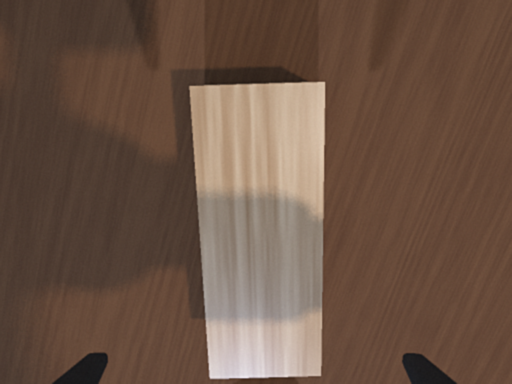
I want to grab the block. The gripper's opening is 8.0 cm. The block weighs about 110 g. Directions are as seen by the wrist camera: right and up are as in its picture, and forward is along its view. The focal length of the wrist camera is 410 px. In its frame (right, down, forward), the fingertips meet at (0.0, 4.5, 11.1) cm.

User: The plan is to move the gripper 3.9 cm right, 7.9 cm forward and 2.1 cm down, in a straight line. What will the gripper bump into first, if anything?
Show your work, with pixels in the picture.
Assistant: Path of the gripper's tip: (255, 358) to (338, 335)
Height above the table: 7.7 cm to 0.6 cm
After 5.2 cm, a finger hits the block at (207, 344).
Answer: The block
